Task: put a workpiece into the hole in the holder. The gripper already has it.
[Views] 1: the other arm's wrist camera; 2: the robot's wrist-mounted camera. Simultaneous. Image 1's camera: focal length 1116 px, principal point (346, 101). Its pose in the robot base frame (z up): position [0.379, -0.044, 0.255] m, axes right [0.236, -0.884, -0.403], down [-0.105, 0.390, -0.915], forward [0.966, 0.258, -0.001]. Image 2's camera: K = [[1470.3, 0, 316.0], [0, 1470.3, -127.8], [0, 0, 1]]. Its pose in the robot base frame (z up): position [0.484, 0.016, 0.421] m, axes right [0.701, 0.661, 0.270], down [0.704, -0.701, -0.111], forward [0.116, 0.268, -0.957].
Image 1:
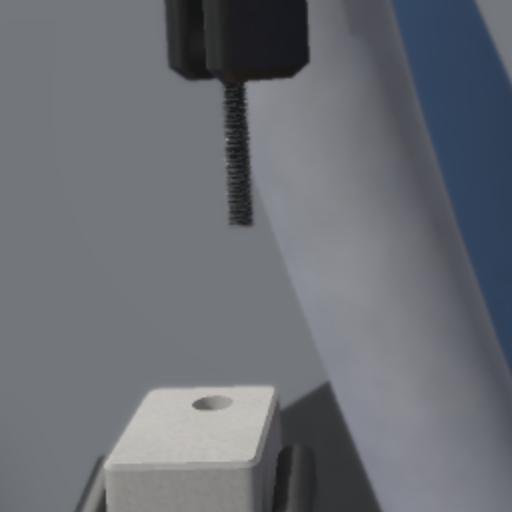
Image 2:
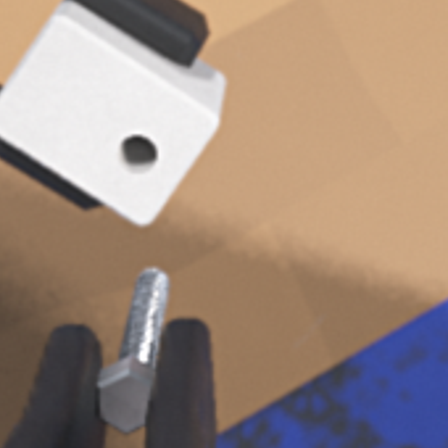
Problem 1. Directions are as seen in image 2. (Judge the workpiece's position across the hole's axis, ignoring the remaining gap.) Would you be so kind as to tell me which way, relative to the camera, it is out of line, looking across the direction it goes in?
Away from the camera

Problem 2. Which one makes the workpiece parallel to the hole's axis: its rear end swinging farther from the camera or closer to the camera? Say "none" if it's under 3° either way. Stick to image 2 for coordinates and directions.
none

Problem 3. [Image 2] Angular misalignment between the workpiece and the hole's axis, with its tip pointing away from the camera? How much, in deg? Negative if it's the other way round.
0

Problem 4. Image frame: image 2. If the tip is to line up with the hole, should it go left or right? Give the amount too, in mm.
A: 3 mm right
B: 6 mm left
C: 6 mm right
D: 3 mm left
B

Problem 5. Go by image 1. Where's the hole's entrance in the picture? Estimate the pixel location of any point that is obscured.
(212, 403)

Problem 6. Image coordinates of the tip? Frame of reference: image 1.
(241, 225)

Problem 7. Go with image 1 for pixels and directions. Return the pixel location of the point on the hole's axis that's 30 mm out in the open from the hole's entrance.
(200, 183)

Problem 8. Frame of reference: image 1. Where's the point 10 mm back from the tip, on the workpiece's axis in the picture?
(237, 154)

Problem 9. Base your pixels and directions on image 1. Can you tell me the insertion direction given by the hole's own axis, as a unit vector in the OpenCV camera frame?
[0.04, 0.99, 0.10]

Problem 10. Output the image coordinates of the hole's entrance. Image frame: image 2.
(137, 154)

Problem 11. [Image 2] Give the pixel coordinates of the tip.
(152, 283)

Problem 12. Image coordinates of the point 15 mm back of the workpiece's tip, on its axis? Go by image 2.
(139, 345)

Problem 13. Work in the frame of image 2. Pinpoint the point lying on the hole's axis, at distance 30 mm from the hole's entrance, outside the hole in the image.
(105, 248)

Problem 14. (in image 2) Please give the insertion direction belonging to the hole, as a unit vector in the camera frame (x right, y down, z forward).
[0.00, -0.16, 0.99]

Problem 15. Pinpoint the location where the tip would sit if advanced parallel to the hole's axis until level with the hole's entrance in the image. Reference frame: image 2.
(171, 209)

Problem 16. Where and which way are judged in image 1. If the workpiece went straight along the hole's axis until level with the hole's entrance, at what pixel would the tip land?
(249, 382)

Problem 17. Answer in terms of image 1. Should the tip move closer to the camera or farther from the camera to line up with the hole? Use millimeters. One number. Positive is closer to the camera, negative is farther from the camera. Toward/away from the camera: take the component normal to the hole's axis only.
7
